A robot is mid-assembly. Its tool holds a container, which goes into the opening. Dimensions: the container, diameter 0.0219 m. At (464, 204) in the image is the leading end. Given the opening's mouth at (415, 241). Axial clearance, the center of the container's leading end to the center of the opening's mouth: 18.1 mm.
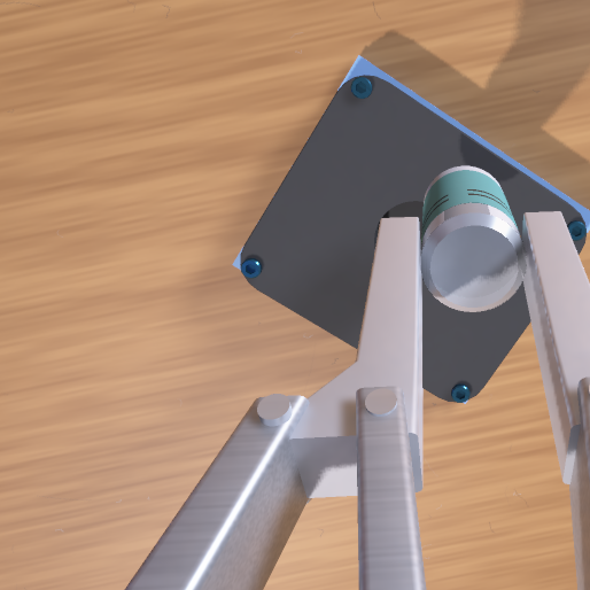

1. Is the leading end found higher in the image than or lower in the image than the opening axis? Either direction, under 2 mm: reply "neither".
Higher

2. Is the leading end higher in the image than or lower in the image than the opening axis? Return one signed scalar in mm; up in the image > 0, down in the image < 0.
14.3

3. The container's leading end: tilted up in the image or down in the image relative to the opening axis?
Up

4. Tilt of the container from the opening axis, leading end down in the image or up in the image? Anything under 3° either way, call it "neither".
Up

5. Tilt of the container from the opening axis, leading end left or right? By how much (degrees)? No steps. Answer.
Left, 1°

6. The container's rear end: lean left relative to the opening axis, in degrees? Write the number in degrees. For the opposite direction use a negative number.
-1
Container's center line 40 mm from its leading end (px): (472, 257)
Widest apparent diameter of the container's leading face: 66 px
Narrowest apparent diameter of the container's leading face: 63 px
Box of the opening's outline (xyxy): [374, 201, 456, 281]
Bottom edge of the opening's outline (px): (416, 281)
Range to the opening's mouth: 19.0 cm
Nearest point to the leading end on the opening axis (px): (412, 255)
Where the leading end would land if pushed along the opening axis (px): (462, 194)
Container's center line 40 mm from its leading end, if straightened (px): (470, 233)
